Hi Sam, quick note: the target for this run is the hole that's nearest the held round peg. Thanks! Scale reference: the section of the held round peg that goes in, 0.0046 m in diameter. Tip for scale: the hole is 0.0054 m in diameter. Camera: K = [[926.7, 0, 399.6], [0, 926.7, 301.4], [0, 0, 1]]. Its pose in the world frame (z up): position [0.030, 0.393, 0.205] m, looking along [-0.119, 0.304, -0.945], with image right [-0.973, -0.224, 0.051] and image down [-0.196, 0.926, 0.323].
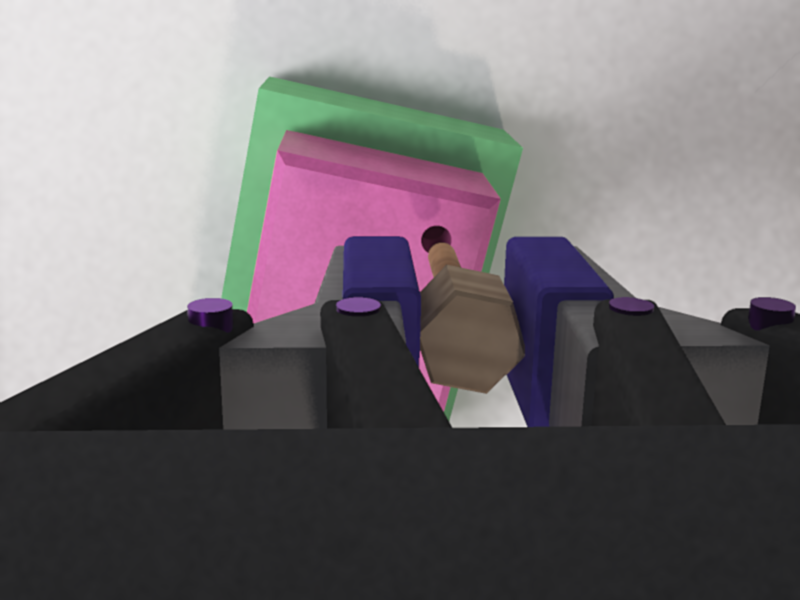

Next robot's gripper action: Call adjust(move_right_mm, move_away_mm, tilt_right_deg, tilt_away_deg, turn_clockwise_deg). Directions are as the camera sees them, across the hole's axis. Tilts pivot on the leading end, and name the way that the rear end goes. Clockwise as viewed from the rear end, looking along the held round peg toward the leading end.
adjust(0.0, -0.1, 0, 0, 0)

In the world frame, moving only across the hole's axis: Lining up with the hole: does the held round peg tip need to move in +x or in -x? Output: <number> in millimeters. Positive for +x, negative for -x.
0

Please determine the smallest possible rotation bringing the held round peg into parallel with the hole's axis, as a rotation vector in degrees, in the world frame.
[0, 0, 0]

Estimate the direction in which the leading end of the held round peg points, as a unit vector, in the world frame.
[0.00, 0.00, -1.00]

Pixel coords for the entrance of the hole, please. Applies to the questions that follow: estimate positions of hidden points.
[436, 240]

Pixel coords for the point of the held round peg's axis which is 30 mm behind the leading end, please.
[462, 318]

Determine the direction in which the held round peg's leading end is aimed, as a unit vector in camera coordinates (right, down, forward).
[-0.05, -0.32, 0.95]

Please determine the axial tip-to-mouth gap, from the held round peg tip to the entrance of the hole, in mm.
10 mm

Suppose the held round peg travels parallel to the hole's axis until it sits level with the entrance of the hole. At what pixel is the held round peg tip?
[436, 241]
